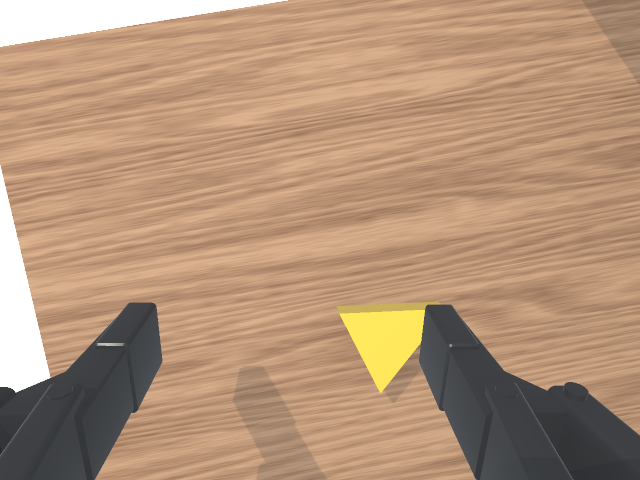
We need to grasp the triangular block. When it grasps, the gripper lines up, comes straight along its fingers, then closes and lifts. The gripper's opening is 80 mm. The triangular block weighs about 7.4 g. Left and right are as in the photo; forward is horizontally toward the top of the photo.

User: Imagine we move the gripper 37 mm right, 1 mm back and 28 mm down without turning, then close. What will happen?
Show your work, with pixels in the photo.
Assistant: Open fingertips: (286, 312) and (497, 313)
Their height above the table: 14 mm
Way in: clear.
The fingers overlap it by 1 mm from their tips.
They meet a corner or a slope.
That's too steep for friction to hold.
Answer: It slips out as the fingers close.
